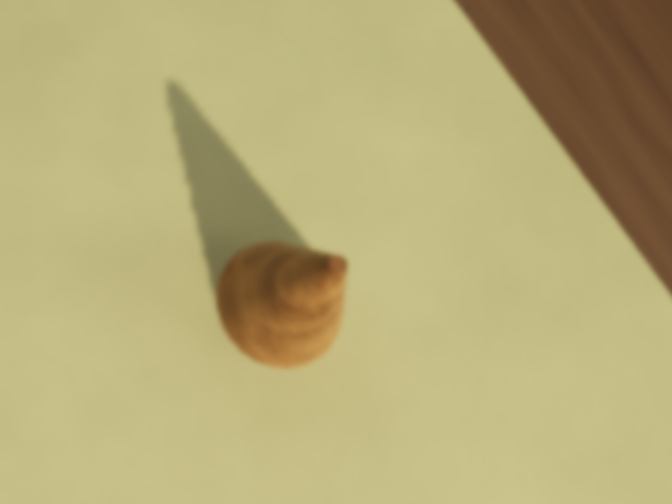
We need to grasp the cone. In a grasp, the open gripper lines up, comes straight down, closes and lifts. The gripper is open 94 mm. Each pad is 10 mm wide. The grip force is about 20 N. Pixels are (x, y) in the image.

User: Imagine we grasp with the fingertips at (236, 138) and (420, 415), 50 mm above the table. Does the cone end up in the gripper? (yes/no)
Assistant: yes
